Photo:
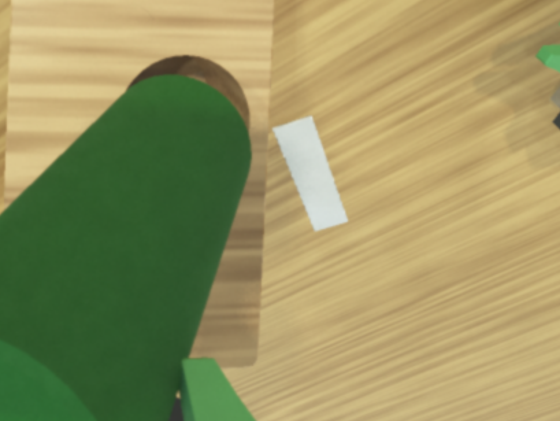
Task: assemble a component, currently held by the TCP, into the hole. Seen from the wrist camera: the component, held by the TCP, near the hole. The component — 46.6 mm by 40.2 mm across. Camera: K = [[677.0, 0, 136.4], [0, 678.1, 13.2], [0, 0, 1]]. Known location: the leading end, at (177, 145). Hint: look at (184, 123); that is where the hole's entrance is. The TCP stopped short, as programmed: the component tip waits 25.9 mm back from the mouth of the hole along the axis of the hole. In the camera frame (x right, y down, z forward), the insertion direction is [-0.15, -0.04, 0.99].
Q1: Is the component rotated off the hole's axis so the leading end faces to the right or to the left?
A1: right
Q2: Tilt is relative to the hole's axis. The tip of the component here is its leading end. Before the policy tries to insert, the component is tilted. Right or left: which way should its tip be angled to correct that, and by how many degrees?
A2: Left, 25 degrees
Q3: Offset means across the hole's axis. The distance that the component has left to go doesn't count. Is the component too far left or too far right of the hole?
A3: left
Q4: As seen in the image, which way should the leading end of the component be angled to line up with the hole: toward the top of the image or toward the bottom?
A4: bottom
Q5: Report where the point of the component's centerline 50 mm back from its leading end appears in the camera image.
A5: (118, 240)
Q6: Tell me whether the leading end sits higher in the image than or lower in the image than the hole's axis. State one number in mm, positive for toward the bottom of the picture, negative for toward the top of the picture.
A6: 0.7
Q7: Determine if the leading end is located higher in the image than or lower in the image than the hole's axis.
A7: lower
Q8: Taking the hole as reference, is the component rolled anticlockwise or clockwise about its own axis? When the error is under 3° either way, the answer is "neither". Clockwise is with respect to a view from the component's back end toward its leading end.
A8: neither
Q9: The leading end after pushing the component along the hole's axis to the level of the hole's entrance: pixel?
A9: (159, 126)
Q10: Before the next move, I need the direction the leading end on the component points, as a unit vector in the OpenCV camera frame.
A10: [0.29, -0.19, 0.94]
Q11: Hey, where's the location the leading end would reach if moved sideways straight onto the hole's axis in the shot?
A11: (204, 142)
